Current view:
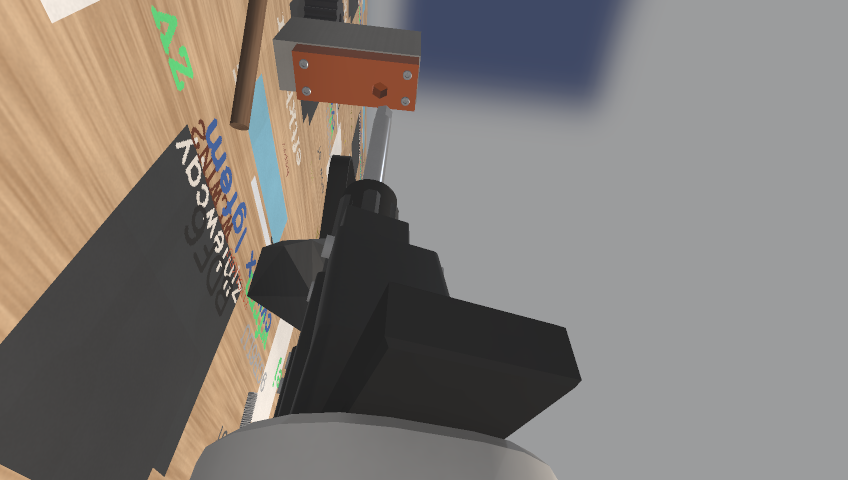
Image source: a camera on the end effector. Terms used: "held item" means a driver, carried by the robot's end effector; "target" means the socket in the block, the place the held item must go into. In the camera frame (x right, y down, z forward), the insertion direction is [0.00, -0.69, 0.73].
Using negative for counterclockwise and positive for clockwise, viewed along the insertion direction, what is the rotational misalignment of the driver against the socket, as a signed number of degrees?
+16°

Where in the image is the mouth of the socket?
(379, 90)

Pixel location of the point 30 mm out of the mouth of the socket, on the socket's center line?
(374, 117)

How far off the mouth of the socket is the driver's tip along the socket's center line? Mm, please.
24 mm

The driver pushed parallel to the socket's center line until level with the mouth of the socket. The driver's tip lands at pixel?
(387, 91)

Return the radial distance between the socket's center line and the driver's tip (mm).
4 mm
